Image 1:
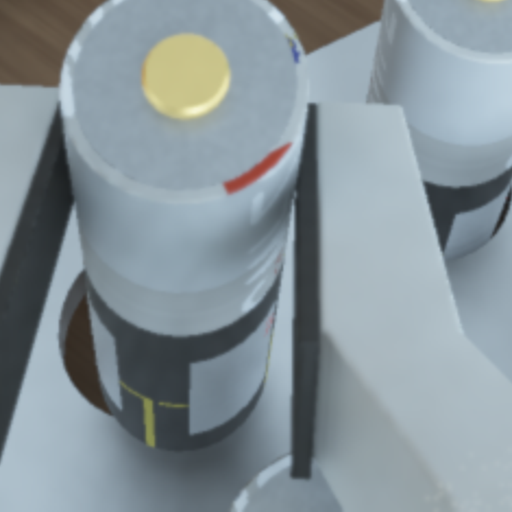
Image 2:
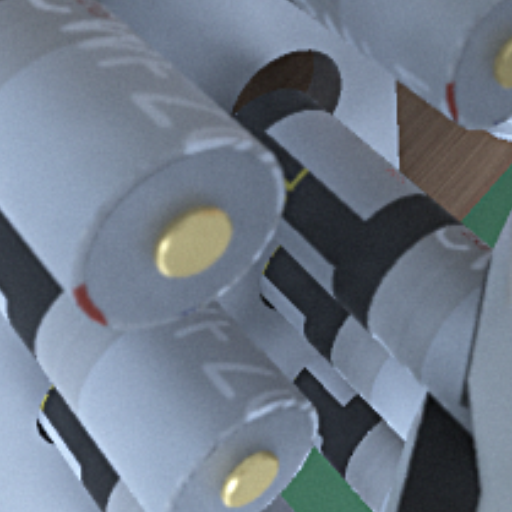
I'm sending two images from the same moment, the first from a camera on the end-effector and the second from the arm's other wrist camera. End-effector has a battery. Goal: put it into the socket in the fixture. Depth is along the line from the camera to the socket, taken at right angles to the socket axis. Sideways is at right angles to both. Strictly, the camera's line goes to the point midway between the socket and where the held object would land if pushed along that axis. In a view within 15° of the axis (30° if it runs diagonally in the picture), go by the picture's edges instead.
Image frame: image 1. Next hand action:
Shift the battery 0.35 cm left and 0.50 cm away from the camera. Then guide it straight in.
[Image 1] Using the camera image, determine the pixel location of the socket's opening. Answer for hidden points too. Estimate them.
[148, 325]
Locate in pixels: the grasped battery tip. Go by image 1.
[183, 359]
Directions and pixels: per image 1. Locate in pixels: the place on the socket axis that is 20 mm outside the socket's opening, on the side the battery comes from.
[141, 259]
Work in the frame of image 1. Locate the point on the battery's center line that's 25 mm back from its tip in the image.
[184, 276]
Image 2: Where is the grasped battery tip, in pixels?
[266, 140]
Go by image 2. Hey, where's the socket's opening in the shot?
[288, 106]
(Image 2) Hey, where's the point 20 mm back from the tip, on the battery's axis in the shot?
[346, 213]
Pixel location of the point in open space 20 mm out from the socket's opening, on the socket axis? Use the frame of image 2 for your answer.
[368, 172]
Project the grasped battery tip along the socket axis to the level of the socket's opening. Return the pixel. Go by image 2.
[255, 131]
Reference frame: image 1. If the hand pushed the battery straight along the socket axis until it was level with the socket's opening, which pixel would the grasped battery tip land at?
[184, 367]
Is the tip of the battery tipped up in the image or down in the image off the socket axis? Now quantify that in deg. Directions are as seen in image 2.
1° up
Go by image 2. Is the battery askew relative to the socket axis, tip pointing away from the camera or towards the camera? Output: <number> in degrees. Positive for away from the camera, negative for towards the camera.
-1
